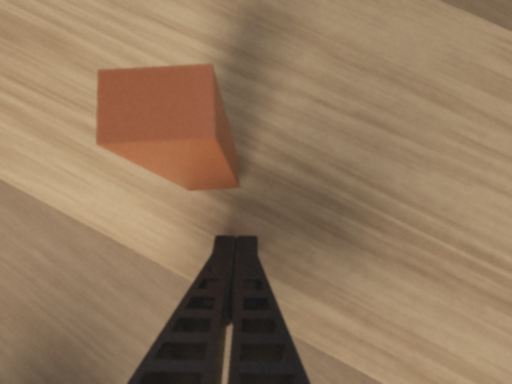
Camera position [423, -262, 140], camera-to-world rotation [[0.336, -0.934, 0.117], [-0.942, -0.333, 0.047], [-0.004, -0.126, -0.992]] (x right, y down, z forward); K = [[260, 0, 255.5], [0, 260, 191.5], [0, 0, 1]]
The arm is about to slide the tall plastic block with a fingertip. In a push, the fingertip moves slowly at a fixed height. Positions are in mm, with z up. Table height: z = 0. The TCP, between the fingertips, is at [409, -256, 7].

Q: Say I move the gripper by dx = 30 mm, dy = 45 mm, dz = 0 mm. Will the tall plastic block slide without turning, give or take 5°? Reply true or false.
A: false

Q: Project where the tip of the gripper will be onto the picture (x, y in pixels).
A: [176, 162]

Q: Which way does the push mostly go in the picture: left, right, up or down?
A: up
